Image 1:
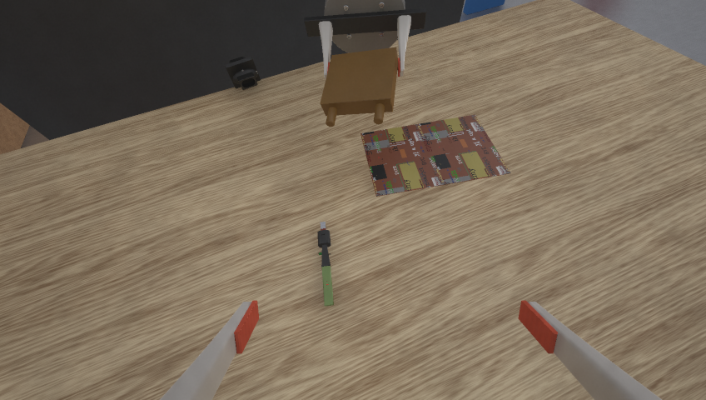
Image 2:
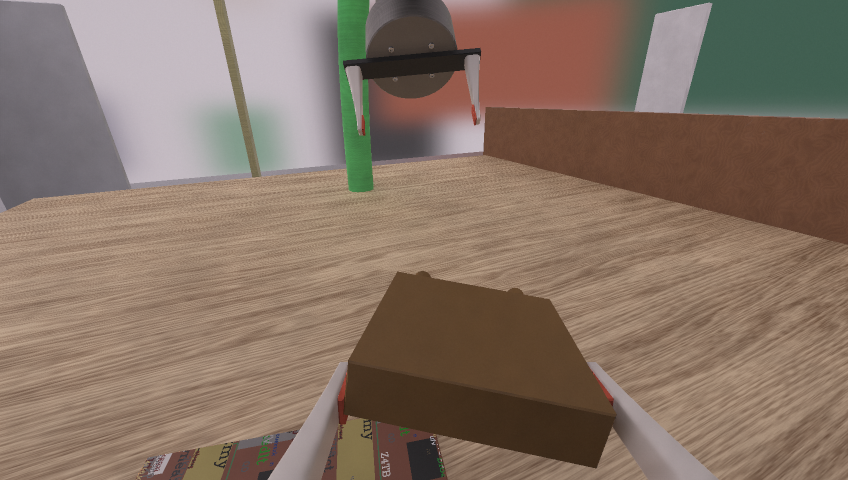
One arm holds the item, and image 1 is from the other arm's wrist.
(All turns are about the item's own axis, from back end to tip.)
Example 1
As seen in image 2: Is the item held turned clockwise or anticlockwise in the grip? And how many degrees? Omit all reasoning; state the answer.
Clockwise, 8.6°
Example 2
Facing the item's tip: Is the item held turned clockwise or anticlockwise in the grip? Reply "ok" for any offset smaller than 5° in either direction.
Anticlockwise
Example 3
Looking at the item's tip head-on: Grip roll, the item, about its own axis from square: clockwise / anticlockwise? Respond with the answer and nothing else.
Anticlockwise
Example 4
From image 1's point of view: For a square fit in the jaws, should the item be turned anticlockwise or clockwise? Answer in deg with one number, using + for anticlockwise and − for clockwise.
-8.6
